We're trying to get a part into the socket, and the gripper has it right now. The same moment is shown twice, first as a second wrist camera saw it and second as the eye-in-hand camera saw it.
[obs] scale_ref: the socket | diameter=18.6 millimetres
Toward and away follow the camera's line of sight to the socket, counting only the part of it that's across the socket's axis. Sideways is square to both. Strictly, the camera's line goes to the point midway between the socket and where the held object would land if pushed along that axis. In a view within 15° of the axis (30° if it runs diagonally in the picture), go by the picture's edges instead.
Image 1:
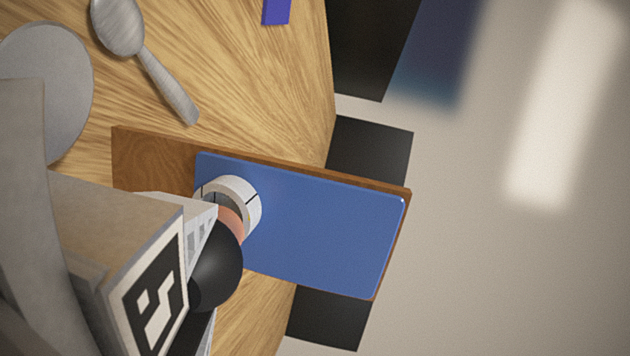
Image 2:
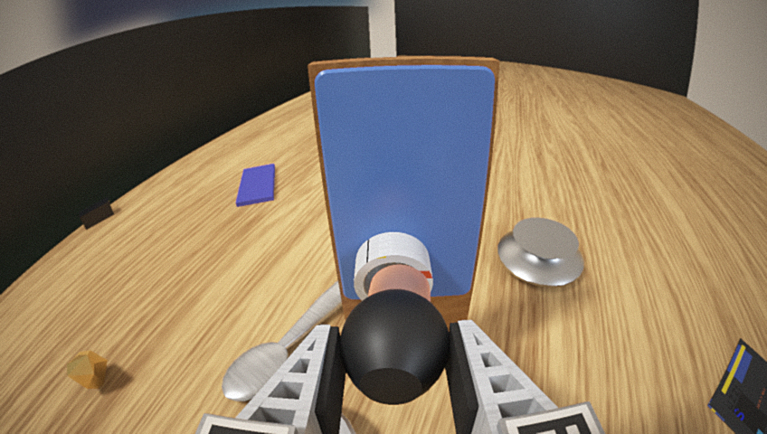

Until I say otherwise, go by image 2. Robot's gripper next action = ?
Swing the part's back end 5° right and 10° away from the camera, pivoting on its tip. Move the part 2.0 mm left and 3.0 mm away from the camera. Then slide it straight in.
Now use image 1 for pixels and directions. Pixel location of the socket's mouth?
x=218, y=216
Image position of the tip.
x=220, y=228
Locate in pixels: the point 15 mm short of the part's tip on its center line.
x=205, y=248
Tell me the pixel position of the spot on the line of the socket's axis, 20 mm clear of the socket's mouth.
x=189, y=242
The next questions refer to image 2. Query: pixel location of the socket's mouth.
x=393, y=285
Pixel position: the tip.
x=400, y=288
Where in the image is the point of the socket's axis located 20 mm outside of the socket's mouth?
x=395, y=336
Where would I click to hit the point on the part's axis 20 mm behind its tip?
x=395, y=334
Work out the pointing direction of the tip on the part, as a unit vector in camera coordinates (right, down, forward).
[0.09, -0.40, 0.91]
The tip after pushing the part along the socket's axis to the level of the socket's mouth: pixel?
x=399, y=278
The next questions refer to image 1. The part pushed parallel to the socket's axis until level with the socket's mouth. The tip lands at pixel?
x=226, y=223
